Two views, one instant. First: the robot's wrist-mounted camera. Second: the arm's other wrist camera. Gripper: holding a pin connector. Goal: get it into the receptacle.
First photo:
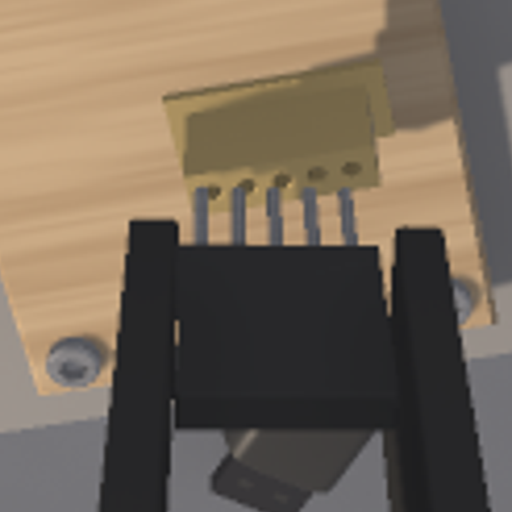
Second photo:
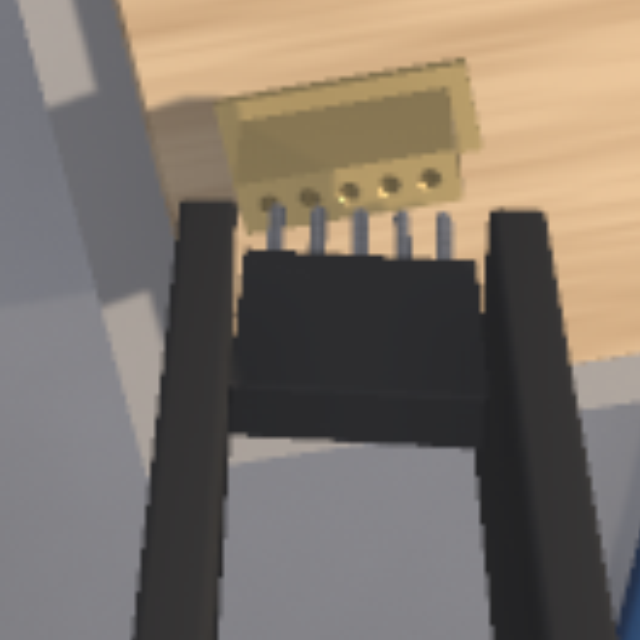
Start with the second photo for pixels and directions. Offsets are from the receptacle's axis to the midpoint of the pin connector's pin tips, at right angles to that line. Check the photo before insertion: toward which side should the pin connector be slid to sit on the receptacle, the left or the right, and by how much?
The left, 1.0 mm
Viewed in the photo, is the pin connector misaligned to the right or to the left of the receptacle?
Right
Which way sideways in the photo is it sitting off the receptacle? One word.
right
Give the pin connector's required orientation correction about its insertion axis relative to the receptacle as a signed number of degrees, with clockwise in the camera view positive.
-13°
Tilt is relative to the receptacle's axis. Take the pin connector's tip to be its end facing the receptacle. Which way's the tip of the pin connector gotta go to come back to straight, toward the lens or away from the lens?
Toward
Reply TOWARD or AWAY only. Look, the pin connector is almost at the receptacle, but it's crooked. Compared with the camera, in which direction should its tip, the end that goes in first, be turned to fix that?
TOWARD
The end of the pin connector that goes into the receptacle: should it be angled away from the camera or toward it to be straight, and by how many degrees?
Toward the camera, 3°
